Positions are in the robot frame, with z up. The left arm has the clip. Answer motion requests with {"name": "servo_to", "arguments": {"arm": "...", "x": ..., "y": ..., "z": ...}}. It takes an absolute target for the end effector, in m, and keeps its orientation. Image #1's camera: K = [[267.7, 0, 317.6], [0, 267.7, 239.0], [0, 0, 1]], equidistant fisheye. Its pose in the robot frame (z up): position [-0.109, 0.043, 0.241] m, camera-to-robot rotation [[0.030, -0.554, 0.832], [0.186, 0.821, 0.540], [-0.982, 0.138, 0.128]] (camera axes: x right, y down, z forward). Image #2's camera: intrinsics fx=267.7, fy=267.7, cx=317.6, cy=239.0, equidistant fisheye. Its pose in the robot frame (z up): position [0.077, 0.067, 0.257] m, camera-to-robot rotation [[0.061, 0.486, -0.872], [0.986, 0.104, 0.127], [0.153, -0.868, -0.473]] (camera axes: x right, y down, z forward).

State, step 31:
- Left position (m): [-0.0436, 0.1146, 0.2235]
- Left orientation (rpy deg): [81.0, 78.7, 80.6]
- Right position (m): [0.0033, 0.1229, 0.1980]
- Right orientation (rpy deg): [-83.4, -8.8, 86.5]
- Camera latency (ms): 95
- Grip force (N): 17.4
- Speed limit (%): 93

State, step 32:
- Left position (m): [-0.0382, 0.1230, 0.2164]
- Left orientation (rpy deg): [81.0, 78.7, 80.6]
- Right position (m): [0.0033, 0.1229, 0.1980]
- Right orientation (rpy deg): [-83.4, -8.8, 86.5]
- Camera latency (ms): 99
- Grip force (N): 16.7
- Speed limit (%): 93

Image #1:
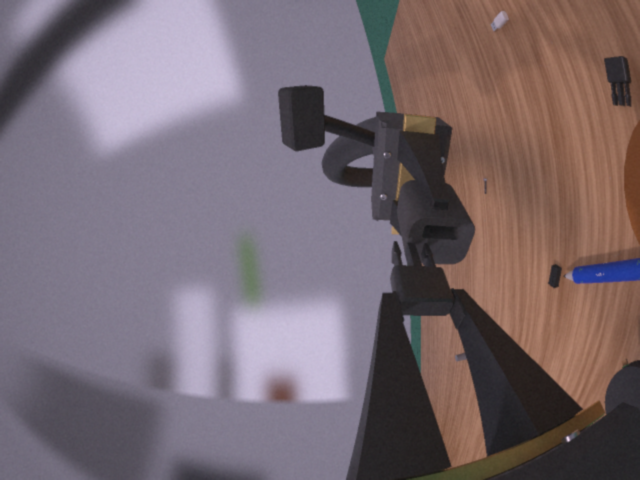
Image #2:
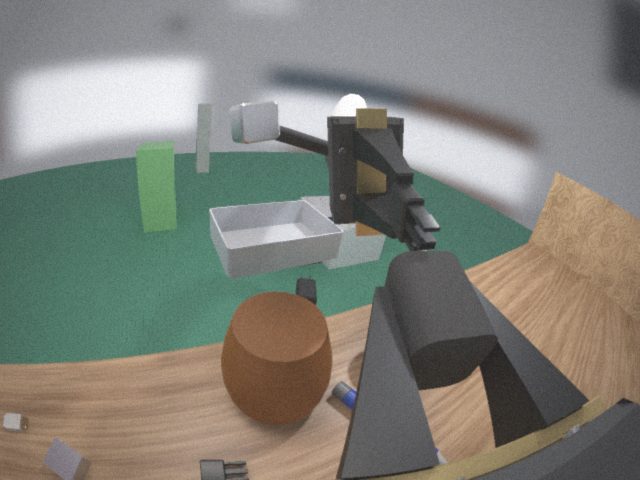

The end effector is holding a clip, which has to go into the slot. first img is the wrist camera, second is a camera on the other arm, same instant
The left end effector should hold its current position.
{"name": "servo_to", "arguments": {"arm": "left", "x": -0.0382, "y": 0.1230, "z": 0.2164}}
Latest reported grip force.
16.7 N
